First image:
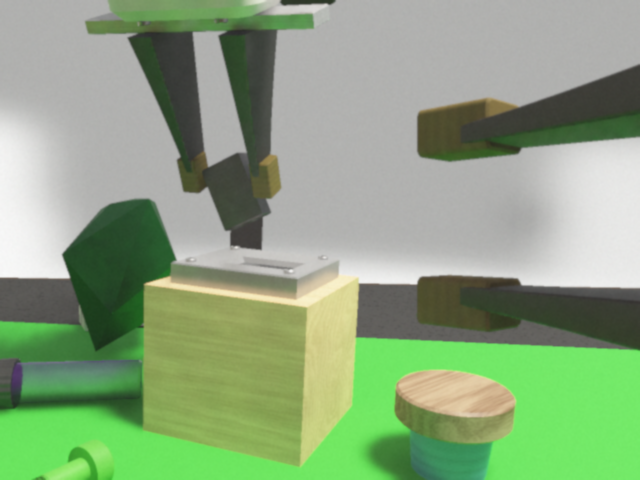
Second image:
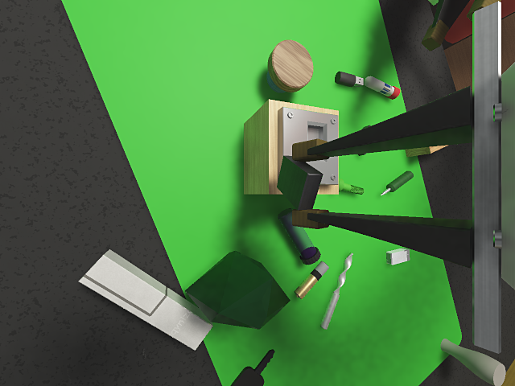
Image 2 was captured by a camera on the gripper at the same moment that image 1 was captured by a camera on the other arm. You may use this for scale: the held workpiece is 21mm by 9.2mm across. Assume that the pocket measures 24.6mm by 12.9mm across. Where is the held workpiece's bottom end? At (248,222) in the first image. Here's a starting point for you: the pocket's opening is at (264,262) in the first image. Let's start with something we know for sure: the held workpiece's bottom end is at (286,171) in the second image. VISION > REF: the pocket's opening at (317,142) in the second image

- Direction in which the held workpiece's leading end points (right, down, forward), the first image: [0.37, 0.93, -0.04]
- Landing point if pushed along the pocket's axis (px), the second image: (278,173)
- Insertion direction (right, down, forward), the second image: [-0.35, 0.00, 0.93]
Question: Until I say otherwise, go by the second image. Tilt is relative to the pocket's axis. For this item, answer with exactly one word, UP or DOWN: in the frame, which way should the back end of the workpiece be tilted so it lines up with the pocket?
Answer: UP
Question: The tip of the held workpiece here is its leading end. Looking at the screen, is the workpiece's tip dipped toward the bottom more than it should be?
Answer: No
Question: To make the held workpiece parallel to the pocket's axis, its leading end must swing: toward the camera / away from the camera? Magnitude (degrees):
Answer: Toward, 9.0°
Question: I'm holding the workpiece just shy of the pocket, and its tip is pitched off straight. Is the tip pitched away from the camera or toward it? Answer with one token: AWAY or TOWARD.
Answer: AWAY
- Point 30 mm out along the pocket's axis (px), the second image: (347,131)
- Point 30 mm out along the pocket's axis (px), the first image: (267,187)
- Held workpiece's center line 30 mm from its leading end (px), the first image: (224,161)
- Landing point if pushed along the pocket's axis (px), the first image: (247,247)
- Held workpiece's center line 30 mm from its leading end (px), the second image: (310,192)
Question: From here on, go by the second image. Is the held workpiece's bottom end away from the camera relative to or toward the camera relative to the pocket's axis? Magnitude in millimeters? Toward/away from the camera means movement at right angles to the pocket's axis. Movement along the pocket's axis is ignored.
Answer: Toward, 37 mm
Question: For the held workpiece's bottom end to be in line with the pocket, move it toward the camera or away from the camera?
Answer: Away
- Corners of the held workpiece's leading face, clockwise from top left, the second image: (283,156), (295,156), (288,186), (277,185)
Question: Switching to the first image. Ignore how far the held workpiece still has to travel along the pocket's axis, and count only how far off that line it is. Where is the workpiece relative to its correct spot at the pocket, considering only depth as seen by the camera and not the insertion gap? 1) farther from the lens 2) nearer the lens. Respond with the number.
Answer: 1
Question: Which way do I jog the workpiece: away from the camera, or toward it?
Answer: toward
